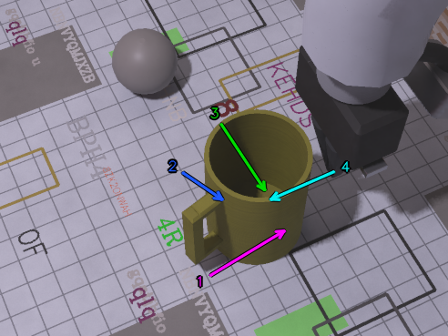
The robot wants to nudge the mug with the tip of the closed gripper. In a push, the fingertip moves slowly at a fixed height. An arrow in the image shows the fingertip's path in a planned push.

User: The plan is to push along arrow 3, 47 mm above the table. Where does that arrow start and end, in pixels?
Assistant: From (221, 124) to (264, 189)

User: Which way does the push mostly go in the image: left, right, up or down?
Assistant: down

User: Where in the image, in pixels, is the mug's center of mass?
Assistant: (249, 199)

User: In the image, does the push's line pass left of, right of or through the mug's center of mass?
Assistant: Right of it

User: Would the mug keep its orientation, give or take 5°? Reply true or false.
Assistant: false
